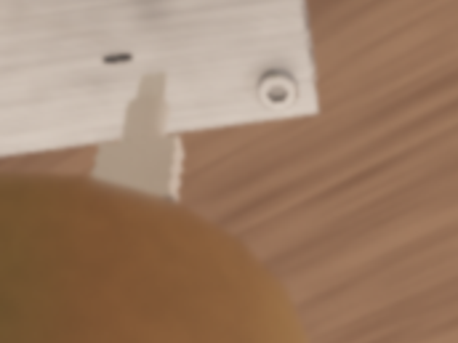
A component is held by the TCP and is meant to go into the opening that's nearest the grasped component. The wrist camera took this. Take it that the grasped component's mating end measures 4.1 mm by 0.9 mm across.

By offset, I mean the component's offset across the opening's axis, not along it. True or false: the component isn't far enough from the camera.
True
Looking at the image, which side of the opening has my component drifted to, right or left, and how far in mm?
Right, 5.7 mm
